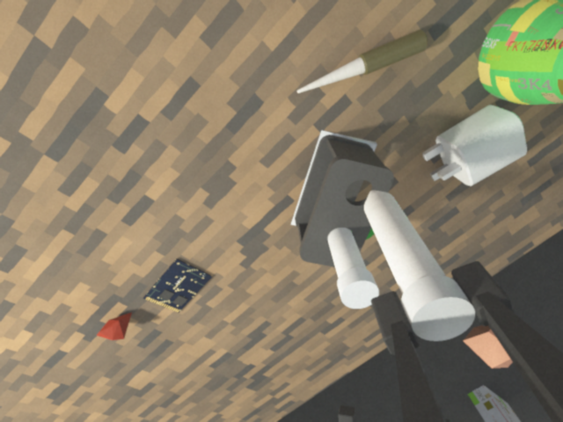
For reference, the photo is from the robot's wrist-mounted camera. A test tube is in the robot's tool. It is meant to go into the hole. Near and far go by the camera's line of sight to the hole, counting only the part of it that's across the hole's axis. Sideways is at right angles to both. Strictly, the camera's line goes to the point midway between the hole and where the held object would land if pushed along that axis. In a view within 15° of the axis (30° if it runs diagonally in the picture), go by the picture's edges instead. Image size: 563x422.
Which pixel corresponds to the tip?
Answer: (372,193)

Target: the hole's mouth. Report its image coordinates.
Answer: (359,193)

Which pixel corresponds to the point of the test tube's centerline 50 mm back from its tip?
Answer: (398,239)

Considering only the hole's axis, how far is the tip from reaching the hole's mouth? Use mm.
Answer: 12 mm

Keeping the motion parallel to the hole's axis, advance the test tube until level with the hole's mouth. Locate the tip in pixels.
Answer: (367,184)

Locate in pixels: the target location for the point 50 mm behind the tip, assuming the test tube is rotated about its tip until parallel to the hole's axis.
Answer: (402,241)

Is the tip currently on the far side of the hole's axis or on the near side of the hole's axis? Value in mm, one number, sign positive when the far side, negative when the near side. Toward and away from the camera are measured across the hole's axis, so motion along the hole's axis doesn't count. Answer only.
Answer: -3

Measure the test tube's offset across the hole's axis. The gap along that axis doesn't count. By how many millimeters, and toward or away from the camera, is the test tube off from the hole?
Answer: 3 mm toward the camera.

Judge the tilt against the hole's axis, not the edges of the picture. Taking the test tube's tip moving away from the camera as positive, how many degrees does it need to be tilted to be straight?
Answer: -2°

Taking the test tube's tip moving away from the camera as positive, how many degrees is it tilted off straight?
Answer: 2°

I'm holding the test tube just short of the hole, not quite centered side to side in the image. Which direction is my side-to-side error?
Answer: Rightward.

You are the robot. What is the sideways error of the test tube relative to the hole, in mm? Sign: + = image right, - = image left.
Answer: +7 mm
